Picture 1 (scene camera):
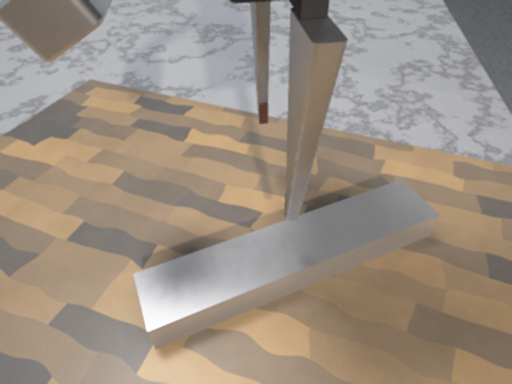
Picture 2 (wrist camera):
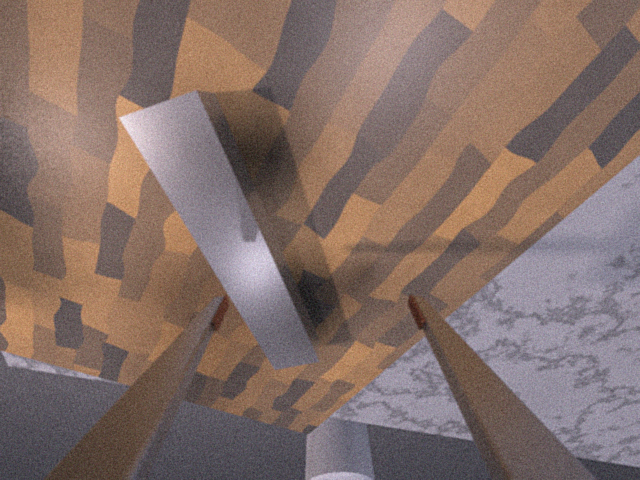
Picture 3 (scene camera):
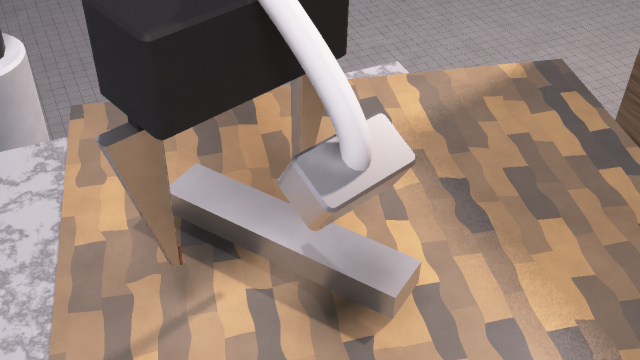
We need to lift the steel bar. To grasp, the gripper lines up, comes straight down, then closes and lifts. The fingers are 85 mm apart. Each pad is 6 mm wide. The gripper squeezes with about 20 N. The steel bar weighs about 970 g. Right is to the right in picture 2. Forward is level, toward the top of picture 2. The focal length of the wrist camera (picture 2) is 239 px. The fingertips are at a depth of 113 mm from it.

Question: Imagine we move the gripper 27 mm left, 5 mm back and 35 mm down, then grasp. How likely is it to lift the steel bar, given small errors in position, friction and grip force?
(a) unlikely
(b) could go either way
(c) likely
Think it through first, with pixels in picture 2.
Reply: Open fingertips: [204, 266] and [343, 266]
Their height above the table: 12 mm
Way in: clear.
The fingers overlap it by 8 mm from their tips.
Width at the pads: 37 mm
Once gripped, the pads press on it about 15° from head-on.
Weight: about 970 g
Center of mass: [252, 264], 2 mm horizontally from the middle of where it's gripped
The pads can hold that.
Answer: c

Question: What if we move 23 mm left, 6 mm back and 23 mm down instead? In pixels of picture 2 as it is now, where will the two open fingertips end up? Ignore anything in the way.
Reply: [203, 280] and [353, 279]

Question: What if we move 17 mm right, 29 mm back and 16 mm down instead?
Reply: [275, 318] and [419, 317]
